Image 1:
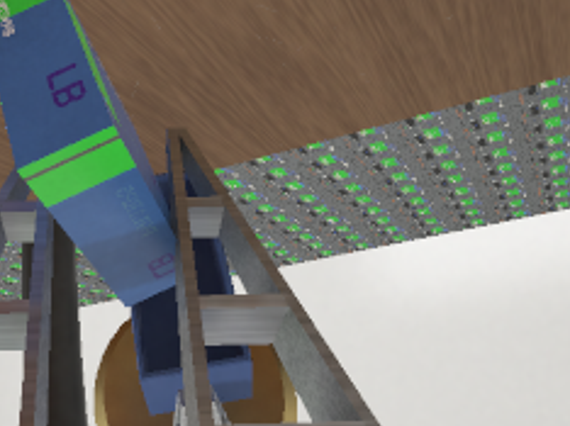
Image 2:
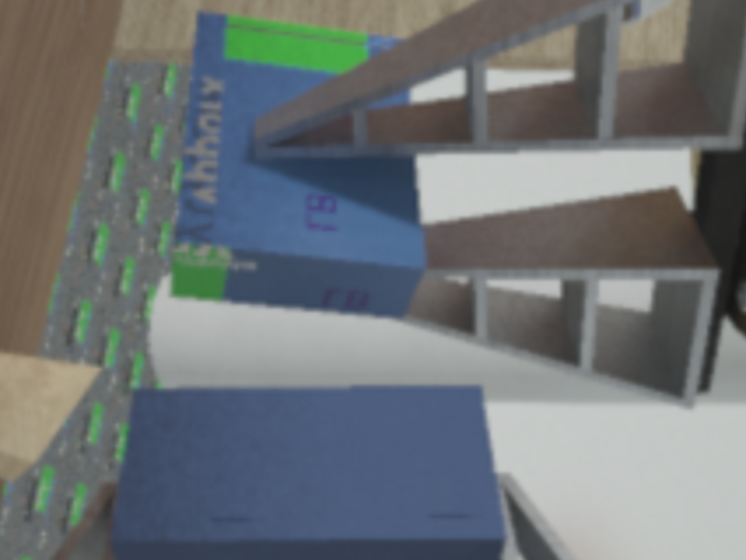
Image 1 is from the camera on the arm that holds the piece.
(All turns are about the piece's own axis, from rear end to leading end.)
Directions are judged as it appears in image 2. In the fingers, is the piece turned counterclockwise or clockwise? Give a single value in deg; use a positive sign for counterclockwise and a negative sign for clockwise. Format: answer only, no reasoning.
-17

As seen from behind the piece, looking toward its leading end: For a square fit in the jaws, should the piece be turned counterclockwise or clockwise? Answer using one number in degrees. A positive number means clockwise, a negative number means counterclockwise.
17

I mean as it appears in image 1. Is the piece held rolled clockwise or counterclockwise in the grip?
Counterclockwise

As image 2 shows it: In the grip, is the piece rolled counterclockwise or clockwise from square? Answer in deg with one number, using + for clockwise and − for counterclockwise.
17
